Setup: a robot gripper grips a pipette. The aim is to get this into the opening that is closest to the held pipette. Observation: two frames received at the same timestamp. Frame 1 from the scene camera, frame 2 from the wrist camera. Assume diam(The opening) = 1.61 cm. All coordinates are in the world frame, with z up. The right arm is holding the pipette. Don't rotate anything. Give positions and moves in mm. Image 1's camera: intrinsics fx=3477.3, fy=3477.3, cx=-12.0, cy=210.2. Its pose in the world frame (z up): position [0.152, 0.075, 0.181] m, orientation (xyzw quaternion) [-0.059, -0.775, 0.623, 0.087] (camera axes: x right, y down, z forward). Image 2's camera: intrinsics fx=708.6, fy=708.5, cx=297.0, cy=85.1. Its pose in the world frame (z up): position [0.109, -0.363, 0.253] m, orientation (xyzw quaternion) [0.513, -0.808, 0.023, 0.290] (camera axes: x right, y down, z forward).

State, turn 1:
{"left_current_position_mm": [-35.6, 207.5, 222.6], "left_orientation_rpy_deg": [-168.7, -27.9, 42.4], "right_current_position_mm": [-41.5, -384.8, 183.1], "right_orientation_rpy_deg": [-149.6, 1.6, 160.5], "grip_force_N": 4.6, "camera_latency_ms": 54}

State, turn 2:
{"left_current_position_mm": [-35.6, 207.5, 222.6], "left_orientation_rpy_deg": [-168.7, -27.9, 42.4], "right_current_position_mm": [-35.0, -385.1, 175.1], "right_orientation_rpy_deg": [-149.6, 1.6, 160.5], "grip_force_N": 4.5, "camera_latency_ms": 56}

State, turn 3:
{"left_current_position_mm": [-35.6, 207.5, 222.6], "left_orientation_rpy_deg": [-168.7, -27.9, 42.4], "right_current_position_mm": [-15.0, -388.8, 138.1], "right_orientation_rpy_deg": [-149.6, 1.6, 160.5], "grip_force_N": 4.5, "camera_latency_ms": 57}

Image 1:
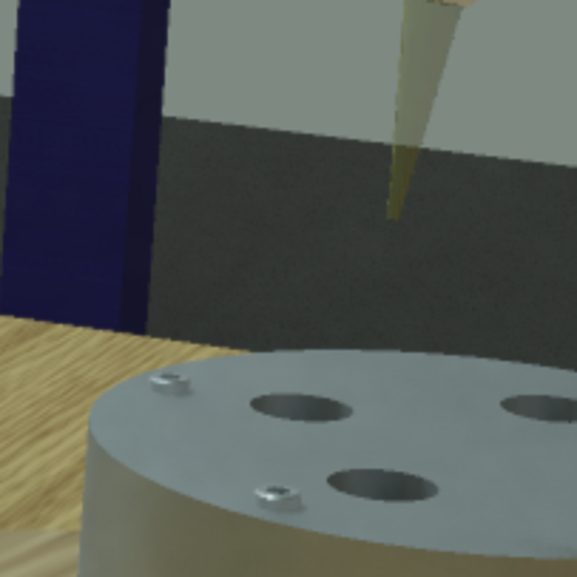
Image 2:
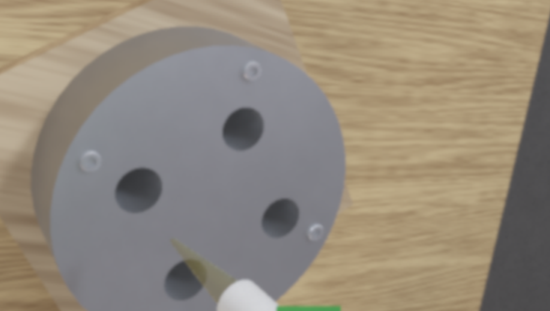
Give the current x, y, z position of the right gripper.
[-15.0, -388.8, 138.1]

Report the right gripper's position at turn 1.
[-41.5, -384.8, 183.1]

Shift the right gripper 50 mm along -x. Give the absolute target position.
[-65.0, -388.8, 138.1]
